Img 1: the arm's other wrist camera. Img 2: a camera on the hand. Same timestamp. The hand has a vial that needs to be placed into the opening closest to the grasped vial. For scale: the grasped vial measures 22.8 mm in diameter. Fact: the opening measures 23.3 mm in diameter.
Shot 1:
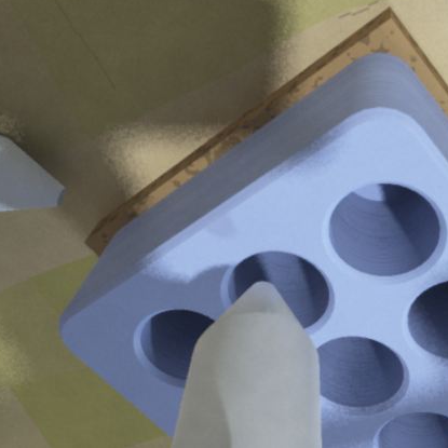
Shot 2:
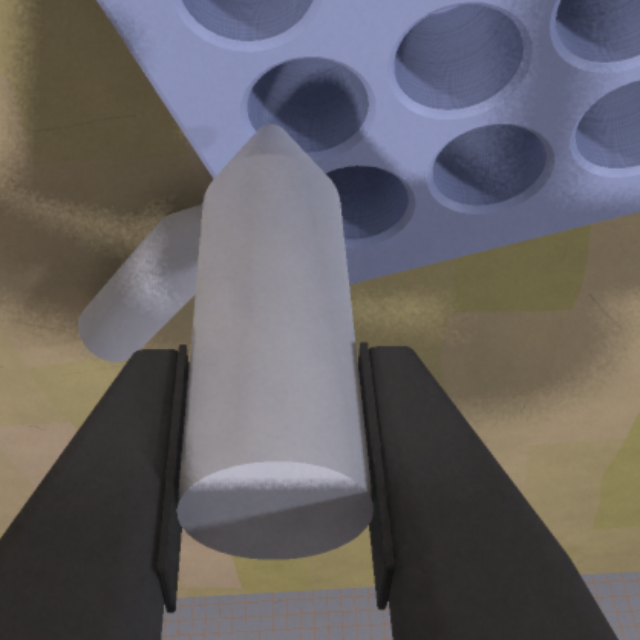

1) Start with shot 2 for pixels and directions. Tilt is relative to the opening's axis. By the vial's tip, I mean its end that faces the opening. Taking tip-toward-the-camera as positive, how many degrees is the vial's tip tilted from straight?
-5.9 degrees
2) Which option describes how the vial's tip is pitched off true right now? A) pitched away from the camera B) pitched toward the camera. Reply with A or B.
A
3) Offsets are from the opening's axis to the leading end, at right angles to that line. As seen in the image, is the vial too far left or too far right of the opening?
Too far left
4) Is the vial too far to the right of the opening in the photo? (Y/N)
N
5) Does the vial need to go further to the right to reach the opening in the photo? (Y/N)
Y
